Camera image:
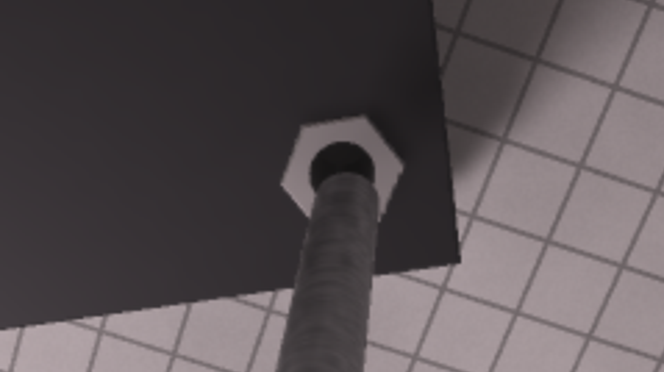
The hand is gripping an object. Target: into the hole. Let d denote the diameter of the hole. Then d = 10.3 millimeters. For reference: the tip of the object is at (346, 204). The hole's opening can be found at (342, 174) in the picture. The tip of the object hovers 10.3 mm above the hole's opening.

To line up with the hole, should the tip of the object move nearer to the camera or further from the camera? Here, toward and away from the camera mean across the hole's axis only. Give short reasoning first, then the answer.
Tip at (346, 204), hole at (342, 174)
Gap along the axis ≈ 10.3 mm
Pushed straight in, it lands at (346, 185)
Its miss has a component of 11.4 px further from the camera
Scale that way ≈ 6.38 px/mm
Offset = 11.4 / 6.38 = 1.8 mm
Answer: Nearer
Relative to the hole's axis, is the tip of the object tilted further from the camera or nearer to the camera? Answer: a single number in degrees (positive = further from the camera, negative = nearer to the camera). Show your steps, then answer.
Tip at (346, 204)
50 mm back along its center line: (325, 336)
If it were straight, that would be at (347, 324)
The difference has a component of 11.9 px further from the camera
At about 7.97 px/mm, that's 11.9 / 7.97 = 1.5 mm
Its tail end leans asin(1.5 / 50) = 2° that way, so its tip points nearer to the camera
Answer: -2
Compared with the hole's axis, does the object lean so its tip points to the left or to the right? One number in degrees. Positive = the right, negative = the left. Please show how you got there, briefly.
Tip at (346, 204)
50 mm back along its center line: (325, 336)
If it were straight, that would be at (347, 324)
The difference has a component of 22.6 px to the left
At about 8.52 px/mm, that's 22.6 / 8.52 = 2.7 mm
Its tail end leans asin(2.7 / 50) = 3° that way, so its tip points to the right
Answer: 3
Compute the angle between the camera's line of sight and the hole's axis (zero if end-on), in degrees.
15°
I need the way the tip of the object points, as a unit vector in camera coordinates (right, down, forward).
[0.12, -0.47, 0.87]
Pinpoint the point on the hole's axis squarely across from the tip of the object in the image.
(342, 192)
